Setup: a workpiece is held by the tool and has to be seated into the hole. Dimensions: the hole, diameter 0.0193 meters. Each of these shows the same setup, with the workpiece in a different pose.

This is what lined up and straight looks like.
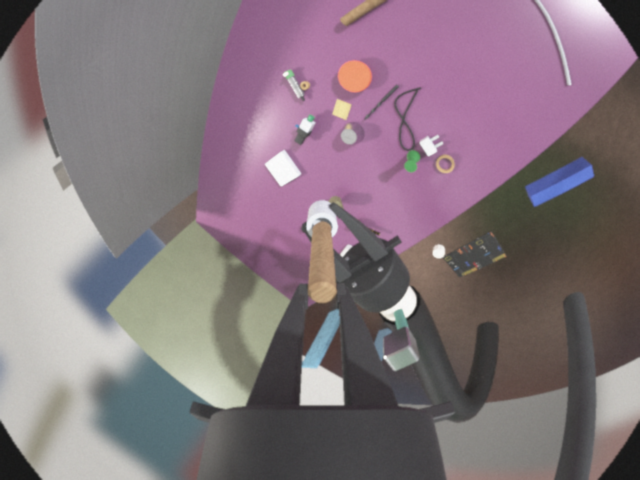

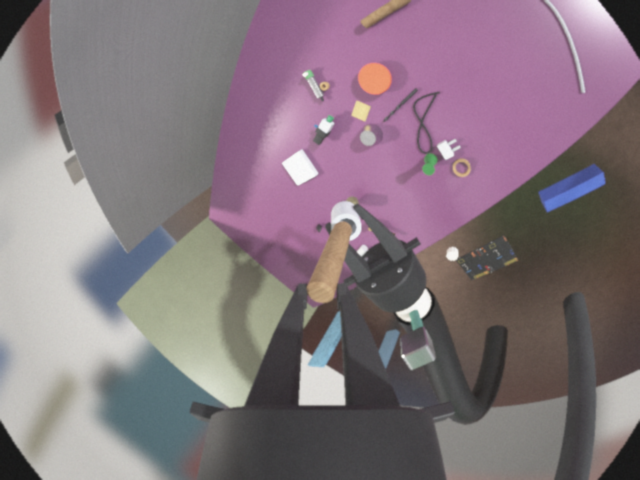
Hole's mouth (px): [346, 227]
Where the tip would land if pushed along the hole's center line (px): [342, 224]

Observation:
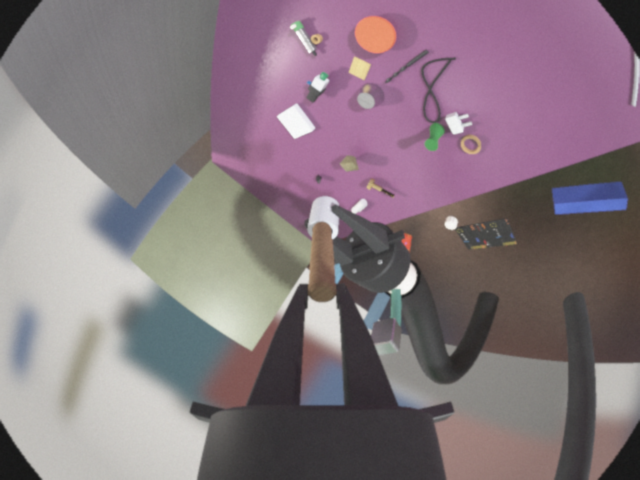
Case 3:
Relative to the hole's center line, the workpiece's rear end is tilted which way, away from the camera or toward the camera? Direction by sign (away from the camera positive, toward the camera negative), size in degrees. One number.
-21
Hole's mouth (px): [322, 231]
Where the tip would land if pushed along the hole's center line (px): [322, 226]

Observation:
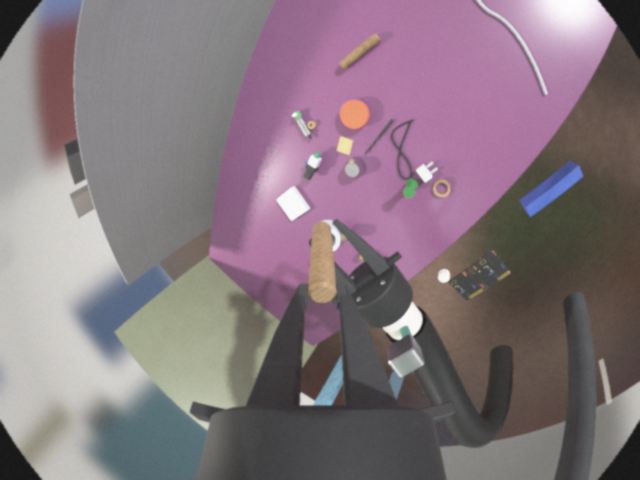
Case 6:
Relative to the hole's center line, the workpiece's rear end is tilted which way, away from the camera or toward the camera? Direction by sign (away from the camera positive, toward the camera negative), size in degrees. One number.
+11
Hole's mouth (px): [326, 240]
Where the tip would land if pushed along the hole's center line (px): [323, 223]

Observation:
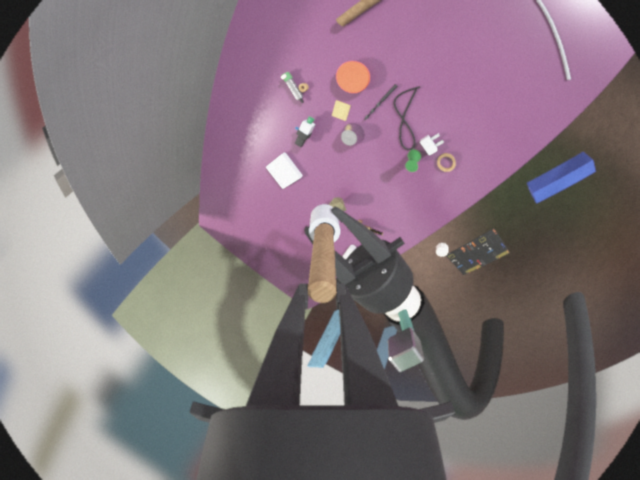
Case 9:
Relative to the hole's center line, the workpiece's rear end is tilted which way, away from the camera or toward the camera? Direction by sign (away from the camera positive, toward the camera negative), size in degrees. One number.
-2
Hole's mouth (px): [324, 231]
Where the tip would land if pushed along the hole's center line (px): [324, 229]

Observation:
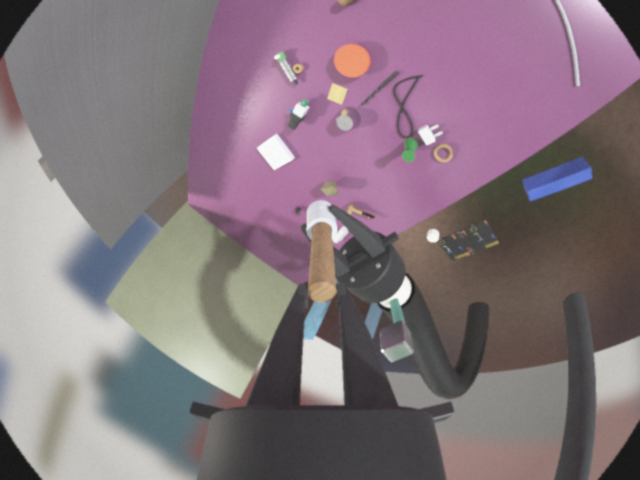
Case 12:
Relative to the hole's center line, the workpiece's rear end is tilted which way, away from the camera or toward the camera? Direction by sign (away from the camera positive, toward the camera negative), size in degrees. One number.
-8
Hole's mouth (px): [321, 230]
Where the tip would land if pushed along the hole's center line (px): [321, 227]

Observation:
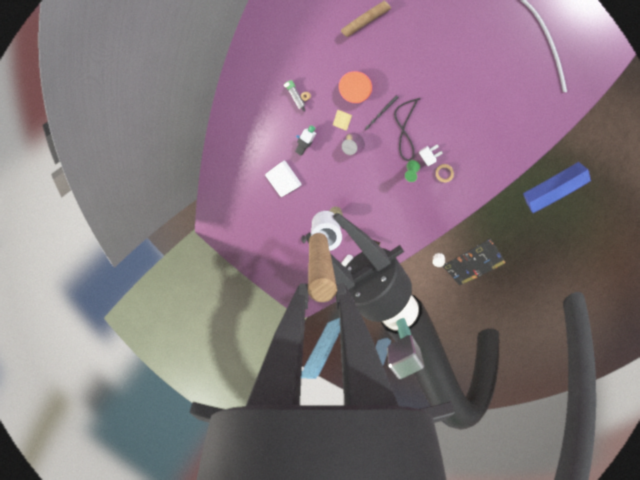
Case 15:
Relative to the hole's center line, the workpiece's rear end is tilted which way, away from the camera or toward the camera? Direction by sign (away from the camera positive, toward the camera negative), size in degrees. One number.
-6
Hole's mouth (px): [326, 237]
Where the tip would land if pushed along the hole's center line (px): [318, 240]

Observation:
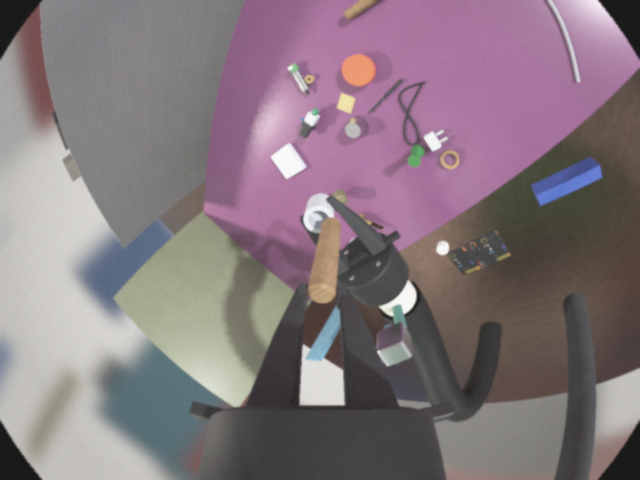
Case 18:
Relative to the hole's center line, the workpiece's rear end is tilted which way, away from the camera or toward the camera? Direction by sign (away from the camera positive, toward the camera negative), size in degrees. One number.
+2
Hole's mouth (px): [318, 220]
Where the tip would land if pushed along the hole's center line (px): [331, 219]
